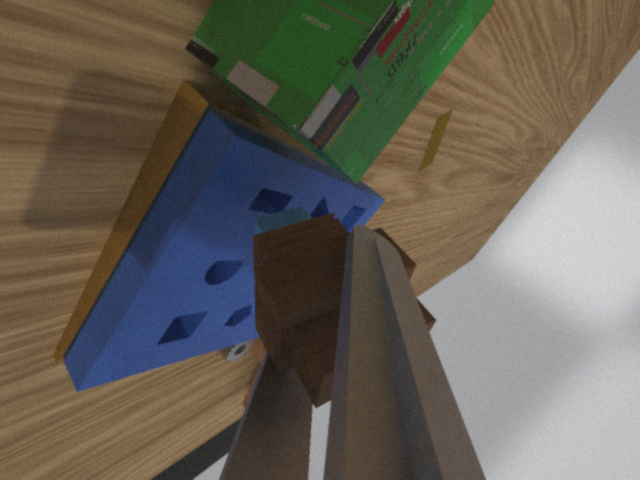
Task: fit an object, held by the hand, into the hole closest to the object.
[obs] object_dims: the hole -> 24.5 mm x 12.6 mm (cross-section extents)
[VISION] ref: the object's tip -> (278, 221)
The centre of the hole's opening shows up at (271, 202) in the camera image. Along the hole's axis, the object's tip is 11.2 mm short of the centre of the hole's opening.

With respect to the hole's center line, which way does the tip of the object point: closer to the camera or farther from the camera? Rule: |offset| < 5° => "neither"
Farther
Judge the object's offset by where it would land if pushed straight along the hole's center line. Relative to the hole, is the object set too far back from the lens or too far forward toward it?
Too far forward toward the lens, 1.7 mm.
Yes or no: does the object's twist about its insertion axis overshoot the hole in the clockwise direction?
No
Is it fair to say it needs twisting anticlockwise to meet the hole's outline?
No
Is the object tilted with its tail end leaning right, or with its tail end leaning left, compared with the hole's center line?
Left
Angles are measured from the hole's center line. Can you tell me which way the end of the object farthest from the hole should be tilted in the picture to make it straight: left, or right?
Right
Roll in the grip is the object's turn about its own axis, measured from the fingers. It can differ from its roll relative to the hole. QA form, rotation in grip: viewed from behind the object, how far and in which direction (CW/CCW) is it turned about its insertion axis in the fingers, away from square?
30° CCW
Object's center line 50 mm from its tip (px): (334, 302)
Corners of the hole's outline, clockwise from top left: (262, 187), (293, 196), (279, 215), (247, 209)
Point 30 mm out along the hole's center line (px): (311, 244)
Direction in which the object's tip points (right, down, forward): [-0.49, -0.64, 0.59]
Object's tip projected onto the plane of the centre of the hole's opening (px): (264, 206)
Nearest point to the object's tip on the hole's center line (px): (285, 217)
